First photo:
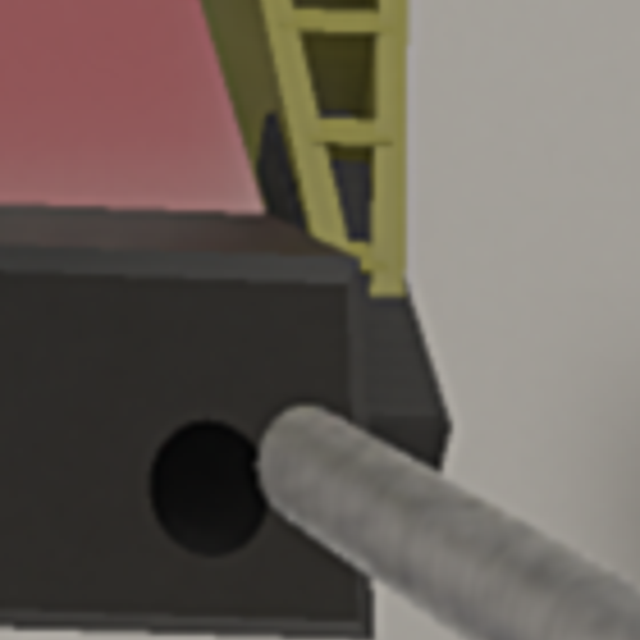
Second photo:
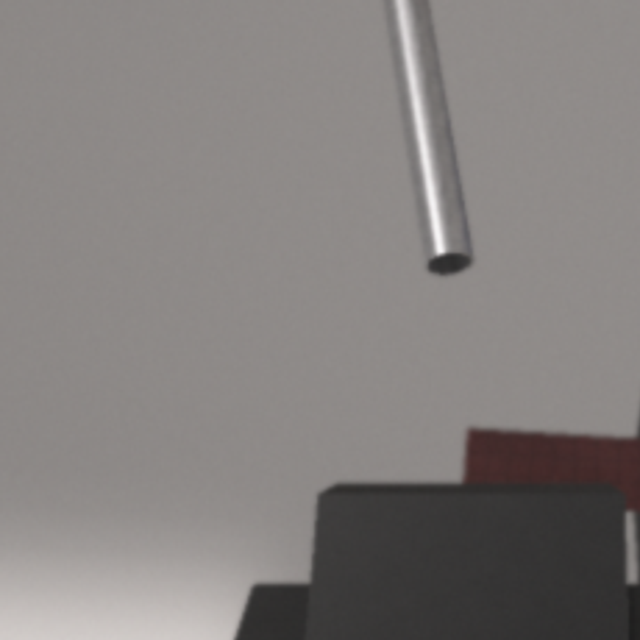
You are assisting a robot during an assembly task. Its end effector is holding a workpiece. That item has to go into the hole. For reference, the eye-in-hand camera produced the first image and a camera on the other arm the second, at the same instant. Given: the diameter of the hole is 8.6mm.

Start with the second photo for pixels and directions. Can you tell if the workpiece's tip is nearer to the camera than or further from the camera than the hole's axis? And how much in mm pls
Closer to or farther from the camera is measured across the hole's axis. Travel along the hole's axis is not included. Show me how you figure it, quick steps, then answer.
The second photo: tip at x=449, y=264, hole at x=444, y=520
The first photo: tip at x=307, y=464, hole at x=209, y=487
Let g be the gap along the axis, d the offset away from the second photo's camera, and s the offset to the right in the second photo
s ≈ -0.6 mm
In the second photo it looks 28.7 mm out along the axis: 0.96 g - 0.27 d = 28.7
In the first photo it looks 2.8 mm out along the axis: 0.28 g + 0.75 d - 0.6 s = 2.8
Solving: g = 27.9 mm, d = -7.2 mm
So: 7.2 mm nearer
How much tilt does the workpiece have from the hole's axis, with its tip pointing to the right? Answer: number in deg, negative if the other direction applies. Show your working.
Tip at x=449, y=264
30 mm back along its center line: x=414, y=55
If it were straight, that would be at x=457, y=48
The difference has a component of 42.9 px to the left
At about 7.98 px/mm, that's 42.9 / 7.98 = 5.4 mm
Its back end leans asin(5.4 / 30) = 10° that way, so its tip points to the right
So: +10
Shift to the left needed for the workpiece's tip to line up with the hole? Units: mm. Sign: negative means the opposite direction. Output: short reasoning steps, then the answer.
Tip at x=449, y=264, hole at x=444, y=520
Gap along the axis ≈ 27.8 mm
Pushed straight in, it lands at x=439, y=500
Its miss has a component of 5.6 px to the left
Scale that way ≈ 9.29 px/mm
Offset = 5.6 / 9.29 = 0.6 mm
So: -0.6
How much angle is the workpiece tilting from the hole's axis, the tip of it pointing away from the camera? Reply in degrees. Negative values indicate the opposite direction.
-2
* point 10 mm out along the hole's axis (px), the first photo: x=241, y=525
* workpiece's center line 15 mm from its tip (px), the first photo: x=439, y=546
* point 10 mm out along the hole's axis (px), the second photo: x=447, y=433
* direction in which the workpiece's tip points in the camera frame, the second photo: [0.18, 0.84, -0.51]
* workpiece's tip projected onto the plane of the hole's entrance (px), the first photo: x=208, y=371
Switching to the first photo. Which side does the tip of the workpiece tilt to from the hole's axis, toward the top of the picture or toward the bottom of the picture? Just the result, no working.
up
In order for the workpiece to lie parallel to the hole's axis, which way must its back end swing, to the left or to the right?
left
